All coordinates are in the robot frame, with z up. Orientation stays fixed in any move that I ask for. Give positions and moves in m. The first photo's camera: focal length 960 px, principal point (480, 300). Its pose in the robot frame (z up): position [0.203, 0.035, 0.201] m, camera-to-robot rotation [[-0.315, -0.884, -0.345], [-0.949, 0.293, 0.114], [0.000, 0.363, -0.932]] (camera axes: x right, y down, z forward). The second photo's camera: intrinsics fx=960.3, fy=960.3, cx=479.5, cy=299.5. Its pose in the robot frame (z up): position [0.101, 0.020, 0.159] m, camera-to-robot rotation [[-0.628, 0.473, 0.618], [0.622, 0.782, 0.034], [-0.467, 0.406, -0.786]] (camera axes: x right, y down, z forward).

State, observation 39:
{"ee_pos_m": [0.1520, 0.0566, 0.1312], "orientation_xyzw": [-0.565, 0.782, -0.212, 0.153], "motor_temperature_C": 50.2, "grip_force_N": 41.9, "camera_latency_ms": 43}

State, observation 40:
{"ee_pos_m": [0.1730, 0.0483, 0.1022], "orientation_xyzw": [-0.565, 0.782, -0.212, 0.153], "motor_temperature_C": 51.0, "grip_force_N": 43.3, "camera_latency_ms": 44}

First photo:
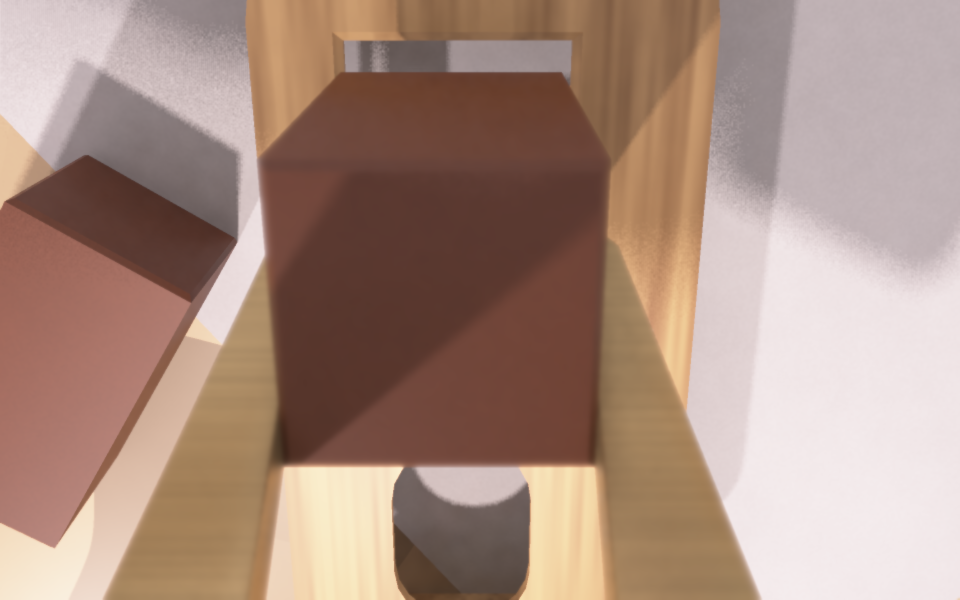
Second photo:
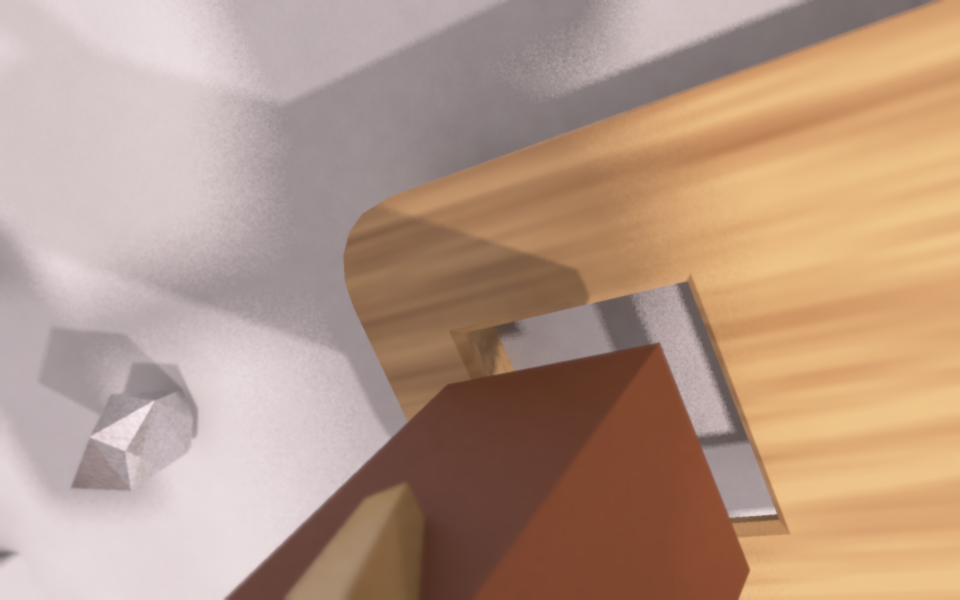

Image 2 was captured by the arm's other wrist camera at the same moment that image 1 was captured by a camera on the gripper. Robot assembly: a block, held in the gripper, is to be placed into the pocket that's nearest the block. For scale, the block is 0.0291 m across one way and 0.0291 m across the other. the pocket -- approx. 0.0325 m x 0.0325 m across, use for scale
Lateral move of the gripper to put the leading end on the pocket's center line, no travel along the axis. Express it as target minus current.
[0.0009, -0.0010, 0.0000]
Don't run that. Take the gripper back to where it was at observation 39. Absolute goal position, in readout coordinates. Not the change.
[0.1520, 0.0566, 0.1312]
